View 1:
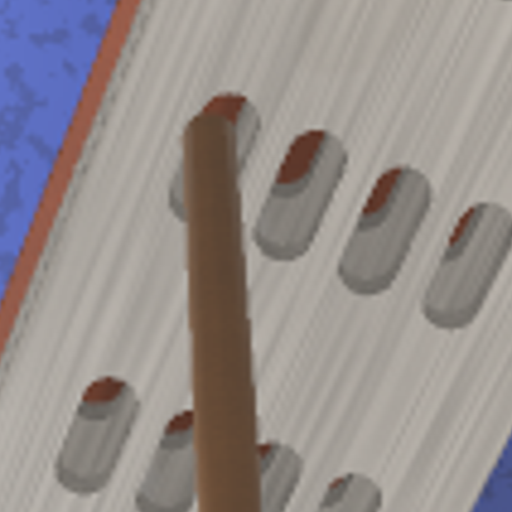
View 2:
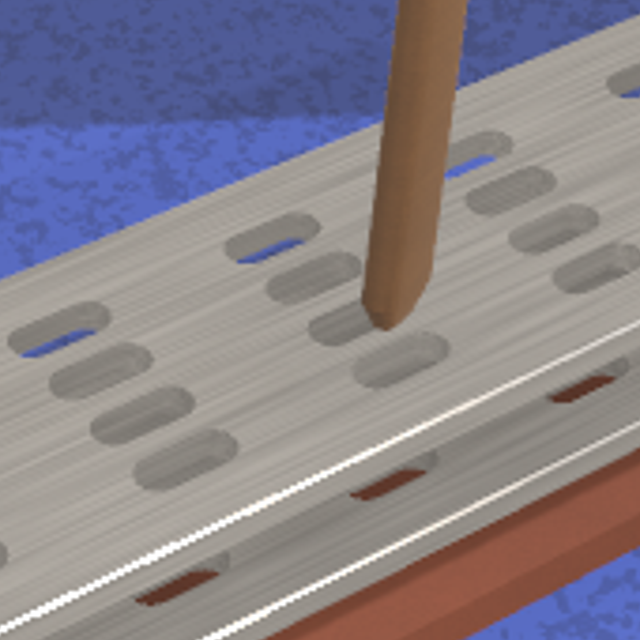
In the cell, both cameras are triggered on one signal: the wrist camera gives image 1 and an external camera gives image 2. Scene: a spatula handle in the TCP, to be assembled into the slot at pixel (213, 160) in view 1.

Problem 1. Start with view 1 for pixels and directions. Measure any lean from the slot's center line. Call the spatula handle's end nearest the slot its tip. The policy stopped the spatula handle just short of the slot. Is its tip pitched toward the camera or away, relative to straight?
Its tip is pitched toward the camera.

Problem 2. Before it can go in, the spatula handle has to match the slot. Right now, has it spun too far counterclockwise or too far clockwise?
counterclockwise

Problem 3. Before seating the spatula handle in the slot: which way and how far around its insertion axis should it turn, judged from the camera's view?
clockwise 25°

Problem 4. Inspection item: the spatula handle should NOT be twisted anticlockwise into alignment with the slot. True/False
True

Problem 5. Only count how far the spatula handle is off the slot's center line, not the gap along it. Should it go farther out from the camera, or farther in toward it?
Farther out from the camera, 4 mm.

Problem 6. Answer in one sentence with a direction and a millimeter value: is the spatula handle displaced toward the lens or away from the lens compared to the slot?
It is displaced 4 mm toward the lens.

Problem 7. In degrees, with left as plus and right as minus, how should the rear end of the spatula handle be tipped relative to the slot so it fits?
+4°

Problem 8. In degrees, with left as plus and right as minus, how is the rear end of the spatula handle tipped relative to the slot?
-4°
